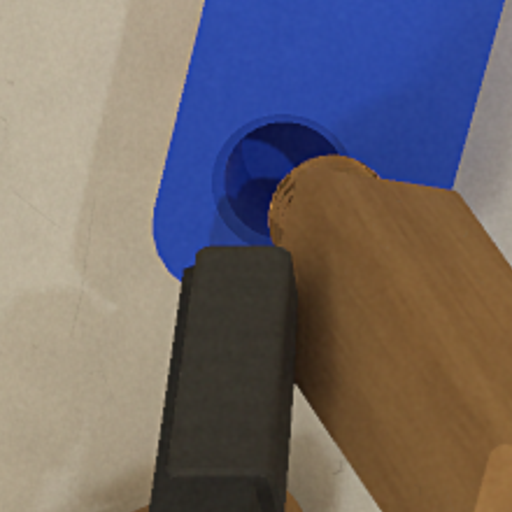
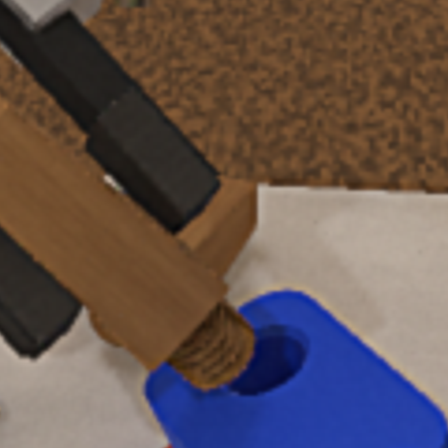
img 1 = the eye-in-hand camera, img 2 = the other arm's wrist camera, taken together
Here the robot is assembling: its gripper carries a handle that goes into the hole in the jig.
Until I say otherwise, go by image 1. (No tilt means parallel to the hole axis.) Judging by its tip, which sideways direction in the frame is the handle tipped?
Left
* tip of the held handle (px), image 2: (221, 353)
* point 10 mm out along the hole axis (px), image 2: (243, 320)
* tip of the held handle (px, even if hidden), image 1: (327, 211)
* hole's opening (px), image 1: (283, 184)
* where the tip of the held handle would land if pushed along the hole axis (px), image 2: (233, 378)
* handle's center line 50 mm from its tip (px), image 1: (457, 399)
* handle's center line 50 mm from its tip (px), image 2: (49, 201)
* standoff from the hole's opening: 6.5 mm
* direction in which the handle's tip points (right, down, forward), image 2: [0.59, 0.42, 0.69]
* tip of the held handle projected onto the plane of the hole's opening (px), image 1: (331, 195)
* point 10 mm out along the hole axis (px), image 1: (274, 209)
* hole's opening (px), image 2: (261, 359)
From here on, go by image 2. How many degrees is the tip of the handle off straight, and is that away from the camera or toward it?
7°, away from the camera
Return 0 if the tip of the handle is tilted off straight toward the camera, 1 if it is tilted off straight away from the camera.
1
